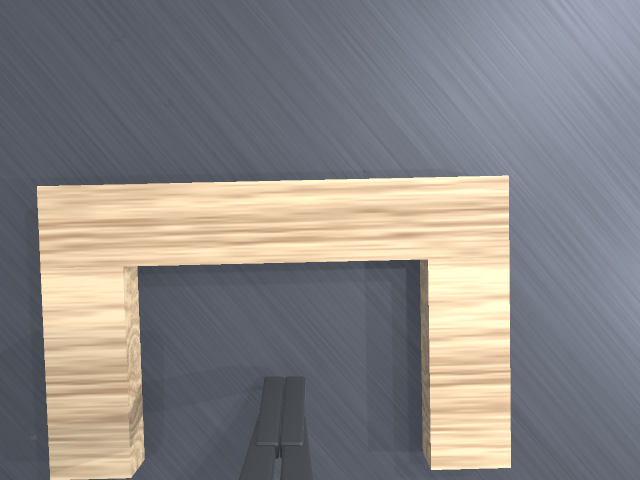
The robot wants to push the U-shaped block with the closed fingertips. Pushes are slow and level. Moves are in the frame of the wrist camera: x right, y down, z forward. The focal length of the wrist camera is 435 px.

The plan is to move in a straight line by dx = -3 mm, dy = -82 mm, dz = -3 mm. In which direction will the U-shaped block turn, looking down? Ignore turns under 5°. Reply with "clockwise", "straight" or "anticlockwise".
straight

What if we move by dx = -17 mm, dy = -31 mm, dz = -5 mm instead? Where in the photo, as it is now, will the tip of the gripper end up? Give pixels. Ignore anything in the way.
(228, 289)

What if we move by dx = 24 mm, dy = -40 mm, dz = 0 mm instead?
(360, 261)
